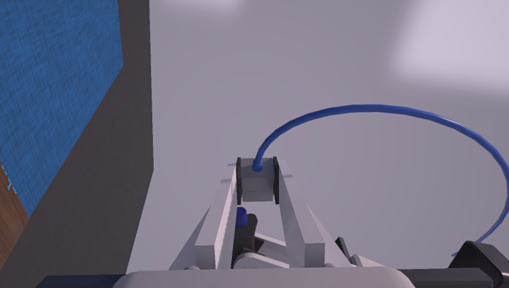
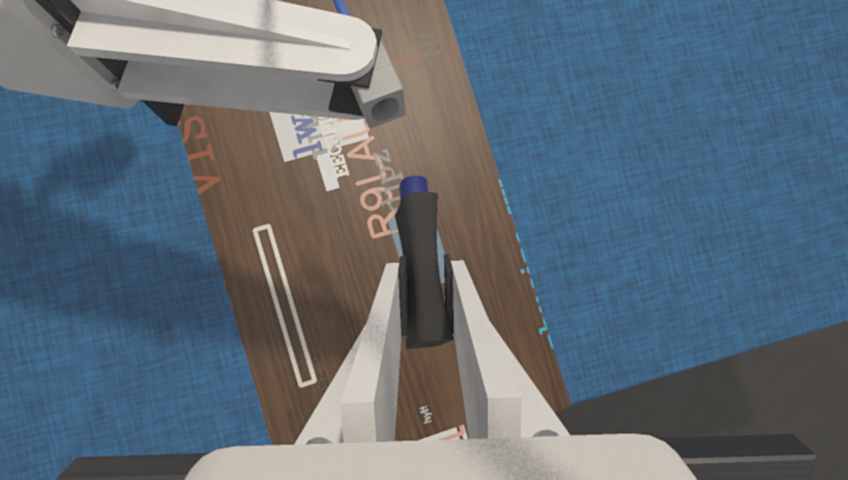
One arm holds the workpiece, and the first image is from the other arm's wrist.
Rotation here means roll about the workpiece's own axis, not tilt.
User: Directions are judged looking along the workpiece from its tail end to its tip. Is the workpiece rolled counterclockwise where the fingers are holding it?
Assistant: No
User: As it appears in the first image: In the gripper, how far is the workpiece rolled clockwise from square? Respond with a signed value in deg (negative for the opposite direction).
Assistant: -13
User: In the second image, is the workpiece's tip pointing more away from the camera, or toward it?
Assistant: Away
